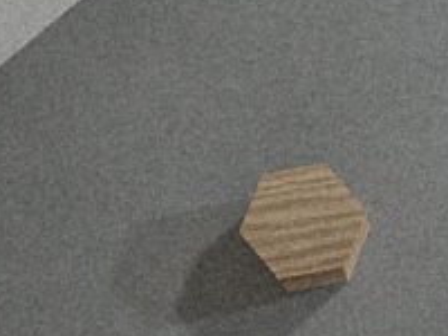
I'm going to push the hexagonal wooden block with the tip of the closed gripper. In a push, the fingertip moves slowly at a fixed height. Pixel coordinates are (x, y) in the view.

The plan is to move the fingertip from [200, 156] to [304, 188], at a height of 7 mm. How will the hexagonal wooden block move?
It slides, and turns clockwise by about 30° (seen from above).
